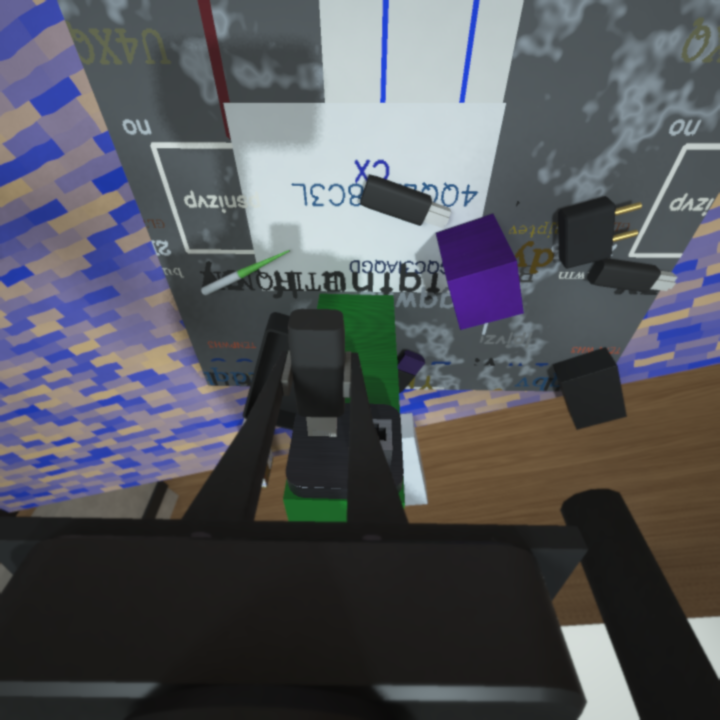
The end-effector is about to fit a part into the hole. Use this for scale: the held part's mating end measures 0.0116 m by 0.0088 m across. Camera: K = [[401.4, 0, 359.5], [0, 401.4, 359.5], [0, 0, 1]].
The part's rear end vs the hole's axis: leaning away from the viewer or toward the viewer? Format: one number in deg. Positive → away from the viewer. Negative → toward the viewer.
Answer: 3
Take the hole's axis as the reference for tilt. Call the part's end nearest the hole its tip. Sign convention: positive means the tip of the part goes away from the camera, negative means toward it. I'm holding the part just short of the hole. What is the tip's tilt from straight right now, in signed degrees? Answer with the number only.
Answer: -3
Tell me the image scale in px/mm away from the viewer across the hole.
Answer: 1.8
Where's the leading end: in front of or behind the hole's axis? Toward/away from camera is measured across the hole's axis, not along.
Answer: In front
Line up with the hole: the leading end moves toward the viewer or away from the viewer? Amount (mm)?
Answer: Away, 6 mm
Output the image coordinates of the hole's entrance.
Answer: [372, 433]
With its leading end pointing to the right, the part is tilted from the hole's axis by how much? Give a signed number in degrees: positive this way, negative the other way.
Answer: -1
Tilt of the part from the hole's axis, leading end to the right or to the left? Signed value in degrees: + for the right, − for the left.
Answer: -1
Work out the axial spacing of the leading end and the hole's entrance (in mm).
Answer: 11 mm
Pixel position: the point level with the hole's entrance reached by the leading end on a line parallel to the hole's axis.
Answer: [324, 445]
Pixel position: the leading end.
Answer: [322, 430]
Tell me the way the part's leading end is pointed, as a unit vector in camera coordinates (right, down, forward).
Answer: [-0.02, 0.75, 0.66]
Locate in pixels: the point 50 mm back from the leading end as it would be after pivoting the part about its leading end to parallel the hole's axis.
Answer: [314, 340]
